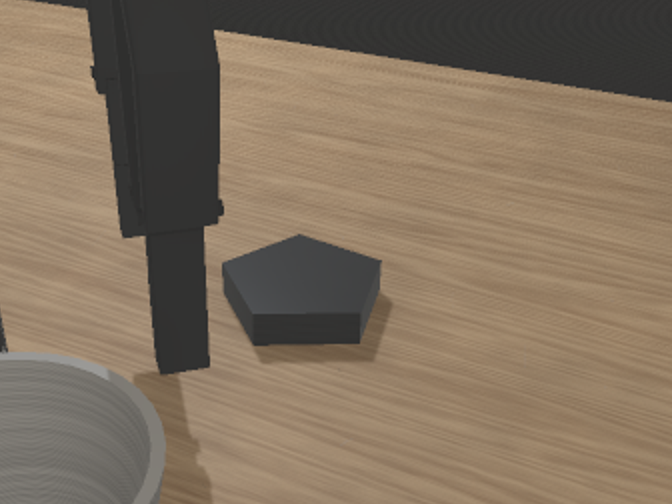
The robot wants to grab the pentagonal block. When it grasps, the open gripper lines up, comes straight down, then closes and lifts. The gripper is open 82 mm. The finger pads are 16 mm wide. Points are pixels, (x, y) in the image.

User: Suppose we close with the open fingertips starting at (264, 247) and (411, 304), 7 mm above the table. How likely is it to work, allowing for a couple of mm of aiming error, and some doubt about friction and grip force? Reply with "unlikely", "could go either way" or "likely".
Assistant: likely
